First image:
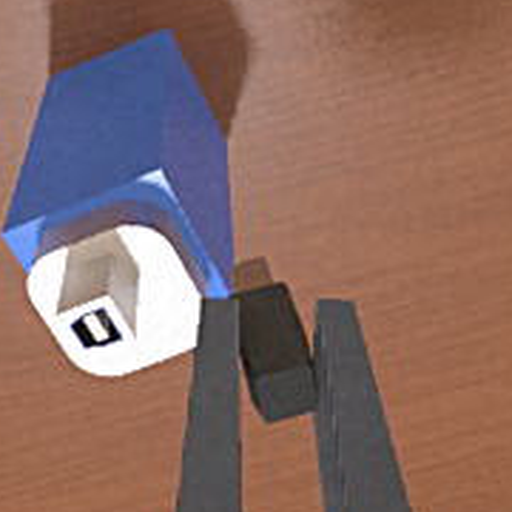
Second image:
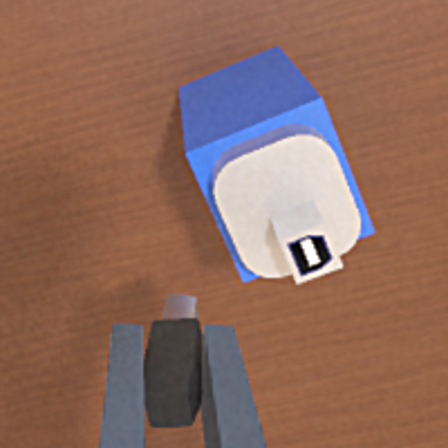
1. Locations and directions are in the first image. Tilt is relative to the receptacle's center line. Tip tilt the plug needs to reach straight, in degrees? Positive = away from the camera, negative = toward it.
-6.5°

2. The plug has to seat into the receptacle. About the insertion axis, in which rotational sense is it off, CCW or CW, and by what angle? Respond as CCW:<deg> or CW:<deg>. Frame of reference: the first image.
CW:13.9

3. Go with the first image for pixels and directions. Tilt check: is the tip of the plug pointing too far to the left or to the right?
left

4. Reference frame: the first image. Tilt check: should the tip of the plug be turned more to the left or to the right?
right

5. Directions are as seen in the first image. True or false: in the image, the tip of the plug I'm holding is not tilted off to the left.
False

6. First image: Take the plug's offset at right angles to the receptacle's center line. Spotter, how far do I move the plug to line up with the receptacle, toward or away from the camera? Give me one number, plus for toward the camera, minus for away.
-15.4 mm

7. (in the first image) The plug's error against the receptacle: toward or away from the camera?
Toward

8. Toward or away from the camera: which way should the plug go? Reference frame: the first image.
Away from the camera

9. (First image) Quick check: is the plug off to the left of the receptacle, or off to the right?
It's off to the right.

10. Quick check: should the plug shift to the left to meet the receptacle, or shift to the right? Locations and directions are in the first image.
It should shift to the left.

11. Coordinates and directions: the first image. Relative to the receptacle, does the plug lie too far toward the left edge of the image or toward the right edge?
It lies too far toward the right edge.
